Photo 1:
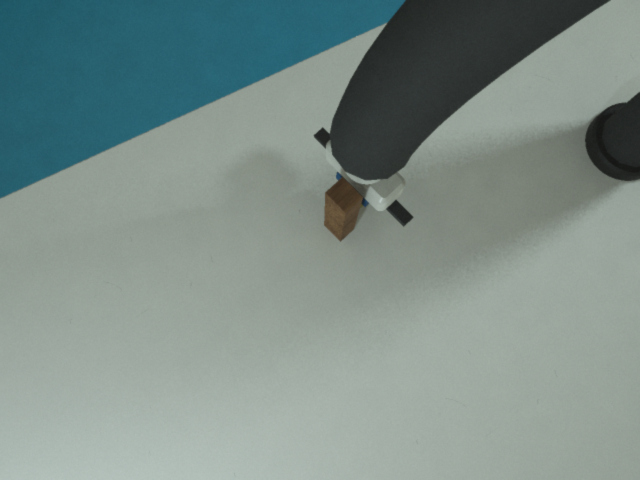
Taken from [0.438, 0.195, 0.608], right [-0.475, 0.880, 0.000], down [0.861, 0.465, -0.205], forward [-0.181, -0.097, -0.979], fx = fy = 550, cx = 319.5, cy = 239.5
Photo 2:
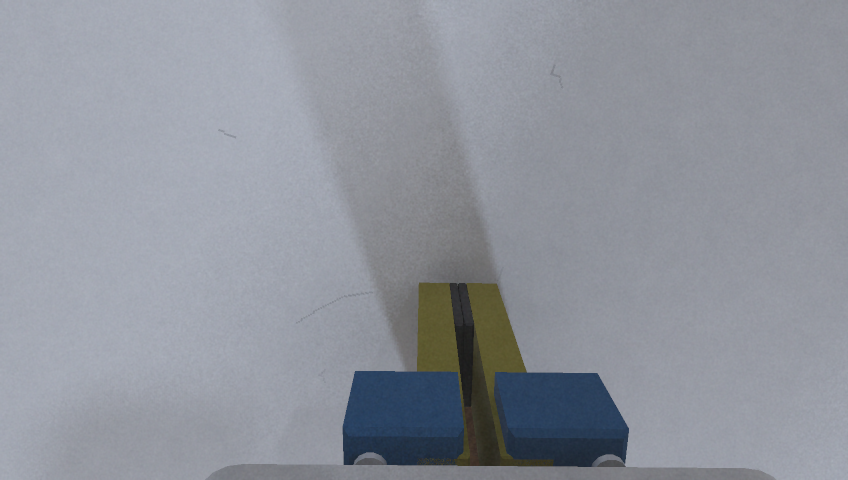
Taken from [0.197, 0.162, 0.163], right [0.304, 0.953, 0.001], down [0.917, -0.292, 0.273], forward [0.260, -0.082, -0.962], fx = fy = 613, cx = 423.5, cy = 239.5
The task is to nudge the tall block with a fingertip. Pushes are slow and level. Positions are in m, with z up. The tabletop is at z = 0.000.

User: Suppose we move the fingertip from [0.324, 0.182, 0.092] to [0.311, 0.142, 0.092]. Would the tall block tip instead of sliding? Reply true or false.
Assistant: true
